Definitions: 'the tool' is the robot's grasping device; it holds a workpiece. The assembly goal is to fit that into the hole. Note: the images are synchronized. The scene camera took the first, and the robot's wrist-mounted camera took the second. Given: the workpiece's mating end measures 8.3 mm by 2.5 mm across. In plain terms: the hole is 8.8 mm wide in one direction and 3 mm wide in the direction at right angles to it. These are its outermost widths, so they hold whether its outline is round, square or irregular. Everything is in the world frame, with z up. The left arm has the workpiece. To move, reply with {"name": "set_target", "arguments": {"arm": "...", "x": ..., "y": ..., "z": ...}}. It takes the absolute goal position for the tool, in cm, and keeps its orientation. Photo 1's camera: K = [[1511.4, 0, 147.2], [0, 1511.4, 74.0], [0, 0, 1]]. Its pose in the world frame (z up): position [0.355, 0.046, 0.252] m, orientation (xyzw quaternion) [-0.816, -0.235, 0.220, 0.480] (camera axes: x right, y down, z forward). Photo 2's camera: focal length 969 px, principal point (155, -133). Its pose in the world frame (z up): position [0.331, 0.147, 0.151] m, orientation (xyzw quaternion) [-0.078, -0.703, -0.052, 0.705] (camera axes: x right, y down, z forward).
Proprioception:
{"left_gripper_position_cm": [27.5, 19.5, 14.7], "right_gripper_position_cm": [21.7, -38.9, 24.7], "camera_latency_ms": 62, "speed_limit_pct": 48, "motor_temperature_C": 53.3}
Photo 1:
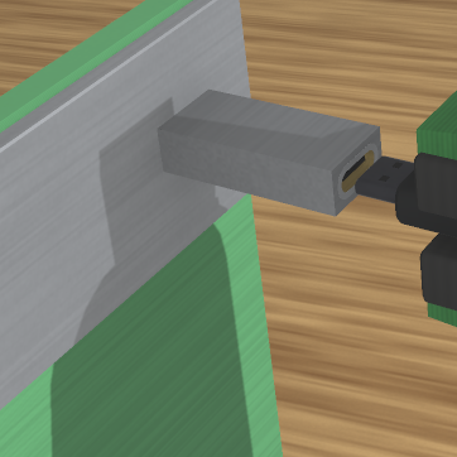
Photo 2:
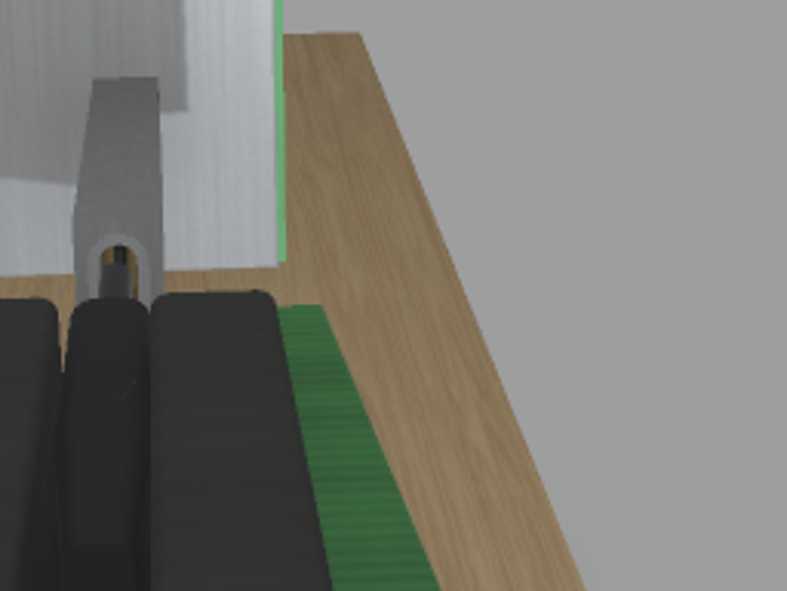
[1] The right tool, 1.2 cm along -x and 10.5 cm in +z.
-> {"name": "set_target", "arguments": {"arm": "right", "x": 20.5, "y": -38.9, "z": 35.2}}
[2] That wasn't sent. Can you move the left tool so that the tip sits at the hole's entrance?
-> {"name": "set_target", "arguments": {"arm": "left", "x": 27.3, "y": 19.5, "z": 14.7}}
